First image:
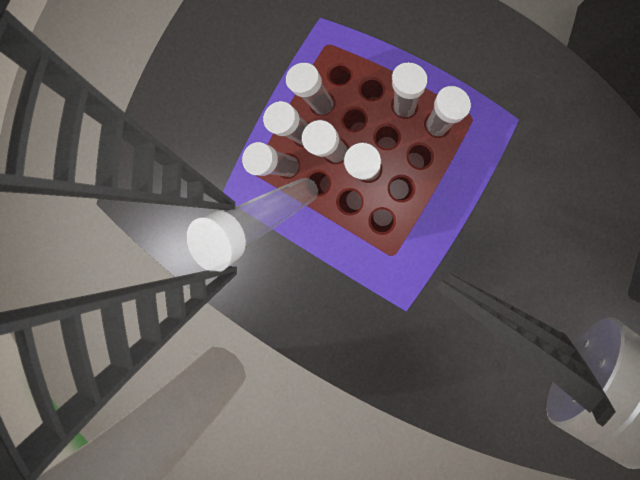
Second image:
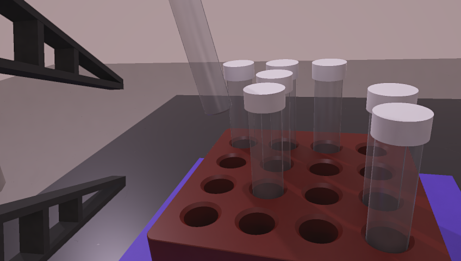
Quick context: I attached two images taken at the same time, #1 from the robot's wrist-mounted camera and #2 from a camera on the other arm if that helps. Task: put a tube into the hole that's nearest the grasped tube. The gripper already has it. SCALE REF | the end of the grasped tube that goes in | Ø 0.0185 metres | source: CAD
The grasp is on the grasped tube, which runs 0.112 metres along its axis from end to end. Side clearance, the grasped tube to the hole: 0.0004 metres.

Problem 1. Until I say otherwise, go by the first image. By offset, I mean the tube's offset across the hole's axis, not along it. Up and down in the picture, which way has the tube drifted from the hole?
Down

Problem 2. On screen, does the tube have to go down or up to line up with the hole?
Up

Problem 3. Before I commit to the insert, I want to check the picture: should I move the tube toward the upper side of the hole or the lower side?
Move it toward the upper side in the picture.

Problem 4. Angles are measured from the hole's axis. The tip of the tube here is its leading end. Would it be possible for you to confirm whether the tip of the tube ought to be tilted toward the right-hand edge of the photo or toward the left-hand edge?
It ought to be tilted toward the left-hand edge.

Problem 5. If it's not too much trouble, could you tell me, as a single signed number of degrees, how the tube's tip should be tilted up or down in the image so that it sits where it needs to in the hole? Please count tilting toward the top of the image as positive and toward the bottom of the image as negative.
-11°
